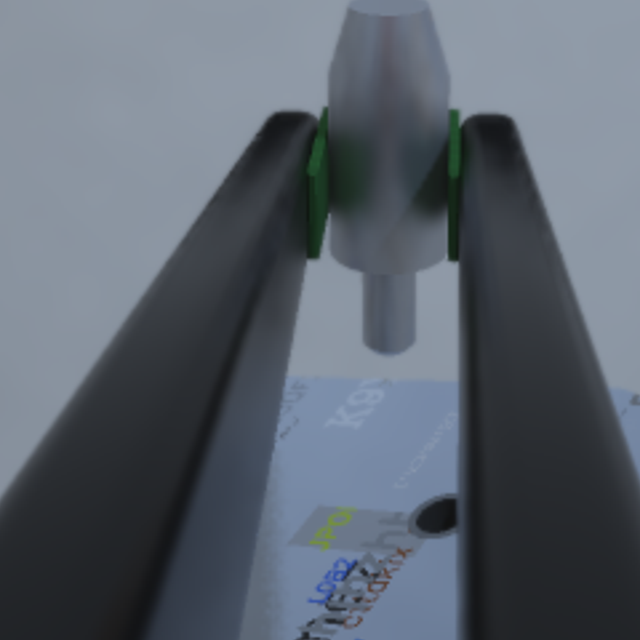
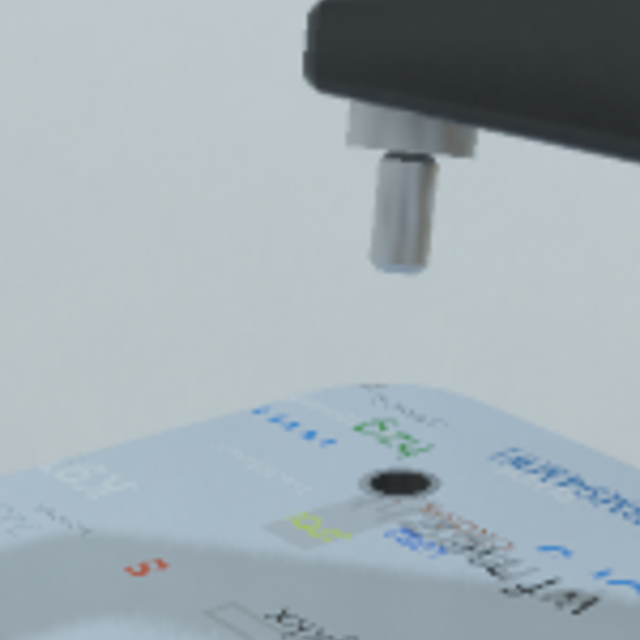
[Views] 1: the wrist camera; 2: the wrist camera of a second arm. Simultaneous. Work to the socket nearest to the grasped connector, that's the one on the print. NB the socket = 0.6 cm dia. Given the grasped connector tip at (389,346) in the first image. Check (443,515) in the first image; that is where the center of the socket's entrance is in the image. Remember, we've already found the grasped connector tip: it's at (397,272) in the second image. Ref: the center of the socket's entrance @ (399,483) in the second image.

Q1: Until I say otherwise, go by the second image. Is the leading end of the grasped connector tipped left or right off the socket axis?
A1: left
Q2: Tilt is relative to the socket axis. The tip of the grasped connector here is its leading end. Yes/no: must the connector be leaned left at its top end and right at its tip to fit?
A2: yes
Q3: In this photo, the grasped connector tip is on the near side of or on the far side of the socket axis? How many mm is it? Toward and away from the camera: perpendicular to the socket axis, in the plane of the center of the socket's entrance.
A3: far side, 0.1 mm
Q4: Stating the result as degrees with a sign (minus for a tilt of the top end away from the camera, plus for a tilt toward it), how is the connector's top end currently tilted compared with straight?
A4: -14.8°
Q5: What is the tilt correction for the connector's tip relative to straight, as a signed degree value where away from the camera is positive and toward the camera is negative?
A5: +14.8°
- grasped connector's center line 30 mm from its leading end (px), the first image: (388,70)
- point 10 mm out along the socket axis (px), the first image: (417,437)
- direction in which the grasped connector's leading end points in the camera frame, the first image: [-0.01, 0.95, 0.31]
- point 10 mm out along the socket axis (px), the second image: (399,384)
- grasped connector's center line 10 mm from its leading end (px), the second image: (409,163)
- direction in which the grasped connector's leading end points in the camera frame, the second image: [-0.10, 0.99, 0.10]
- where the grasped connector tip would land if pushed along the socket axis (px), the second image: (398,483)
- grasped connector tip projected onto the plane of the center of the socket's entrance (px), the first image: (443,514)
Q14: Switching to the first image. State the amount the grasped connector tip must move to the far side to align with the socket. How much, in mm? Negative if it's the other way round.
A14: -0.2
